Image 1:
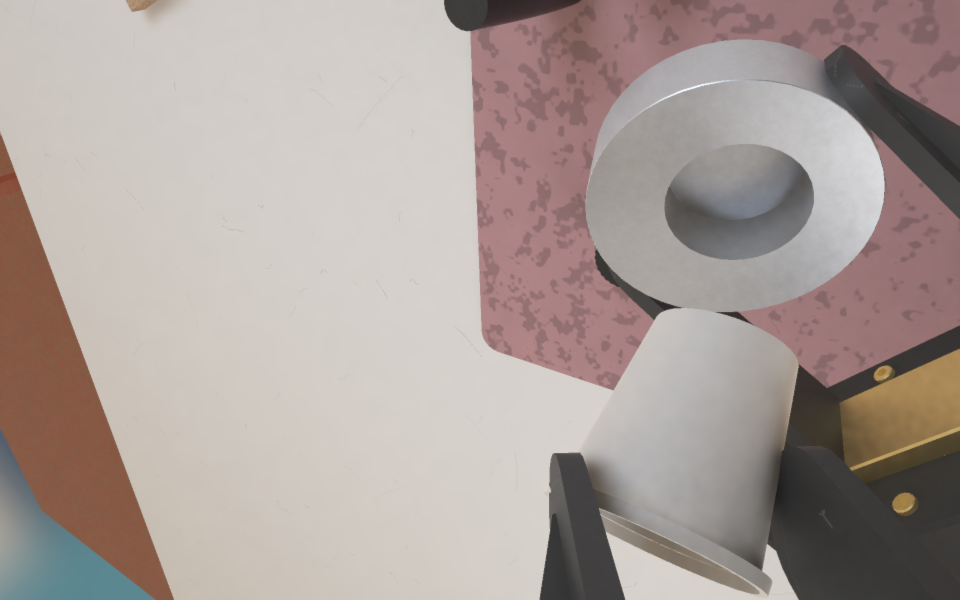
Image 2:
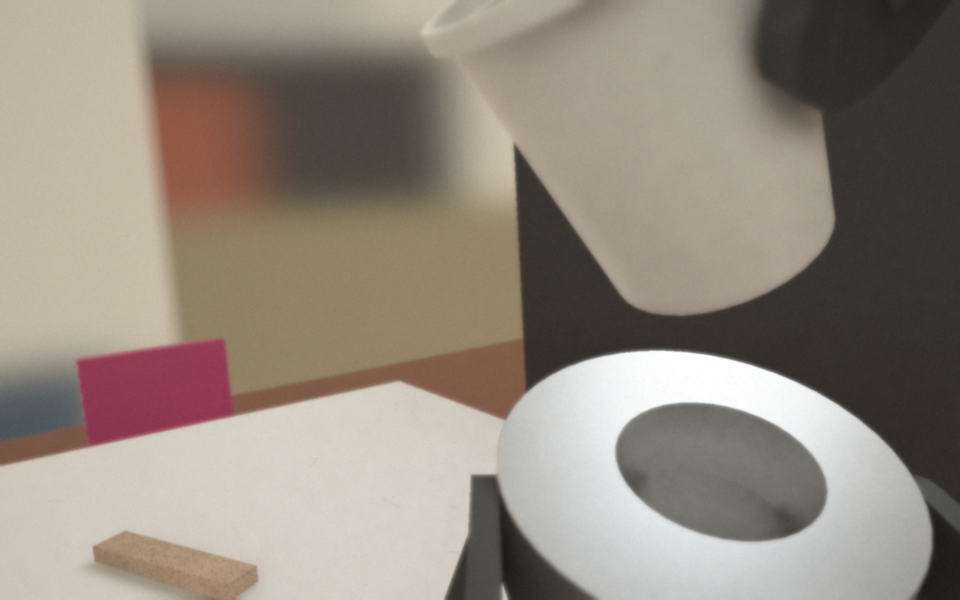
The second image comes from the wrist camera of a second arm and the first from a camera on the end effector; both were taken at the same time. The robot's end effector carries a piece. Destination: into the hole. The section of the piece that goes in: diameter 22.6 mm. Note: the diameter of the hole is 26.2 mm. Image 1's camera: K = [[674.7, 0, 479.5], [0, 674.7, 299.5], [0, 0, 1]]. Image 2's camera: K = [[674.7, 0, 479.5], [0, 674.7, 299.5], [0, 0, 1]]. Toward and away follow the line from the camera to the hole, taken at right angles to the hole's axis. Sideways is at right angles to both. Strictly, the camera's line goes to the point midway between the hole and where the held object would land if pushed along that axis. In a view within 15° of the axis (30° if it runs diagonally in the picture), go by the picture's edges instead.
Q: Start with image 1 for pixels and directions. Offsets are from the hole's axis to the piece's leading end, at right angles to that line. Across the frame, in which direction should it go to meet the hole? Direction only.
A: right
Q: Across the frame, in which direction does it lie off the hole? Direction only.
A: left
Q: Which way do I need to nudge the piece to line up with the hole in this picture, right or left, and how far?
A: Right, 3.3 mm
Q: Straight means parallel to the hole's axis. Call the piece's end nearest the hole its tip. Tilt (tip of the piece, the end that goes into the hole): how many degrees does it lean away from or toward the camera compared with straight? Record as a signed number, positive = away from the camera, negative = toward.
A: -20°
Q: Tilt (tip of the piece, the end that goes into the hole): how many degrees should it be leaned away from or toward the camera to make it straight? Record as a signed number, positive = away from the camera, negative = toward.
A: 20°
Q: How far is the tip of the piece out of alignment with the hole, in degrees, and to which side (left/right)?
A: 20 degrees, right
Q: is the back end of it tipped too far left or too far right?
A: left
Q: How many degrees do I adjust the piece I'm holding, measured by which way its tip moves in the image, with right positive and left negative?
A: -20°
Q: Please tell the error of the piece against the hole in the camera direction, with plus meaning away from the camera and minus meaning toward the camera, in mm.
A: +4.4 mm
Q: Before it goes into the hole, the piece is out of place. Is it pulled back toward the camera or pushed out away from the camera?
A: Pushed out
